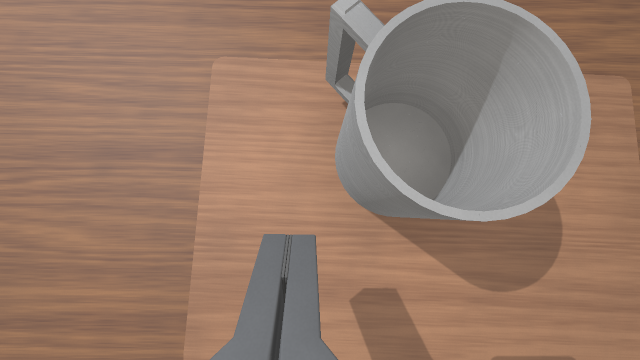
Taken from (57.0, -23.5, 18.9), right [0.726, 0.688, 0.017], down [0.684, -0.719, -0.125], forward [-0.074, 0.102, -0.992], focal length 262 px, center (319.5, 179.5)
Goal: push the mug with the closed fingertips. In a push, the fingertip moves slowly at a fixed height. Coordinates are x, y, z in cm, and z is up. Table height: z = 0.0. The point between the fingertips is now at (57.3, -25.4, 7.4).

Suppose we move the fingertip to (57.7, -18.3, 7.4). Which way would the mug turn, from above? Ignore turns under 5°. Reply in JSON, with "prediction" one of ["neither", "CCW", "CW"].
{"prediction": "neither"}

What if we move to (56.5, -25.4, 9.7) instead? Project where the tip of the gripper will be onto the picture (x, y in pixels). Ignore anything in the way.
(267, 244)

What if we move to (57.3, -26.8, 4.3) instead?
(278, 262)

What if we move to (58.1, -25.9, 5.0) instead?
(298, 262)

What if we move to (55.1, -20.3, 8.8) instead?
(336, 122)

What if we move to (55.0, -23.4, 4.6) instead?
(289, 188)

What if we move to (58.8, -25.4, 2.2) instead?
(315, 255)

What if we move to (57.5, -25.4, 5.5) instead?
(296, 248)

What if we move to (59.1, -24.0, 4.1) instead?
(336, 246)
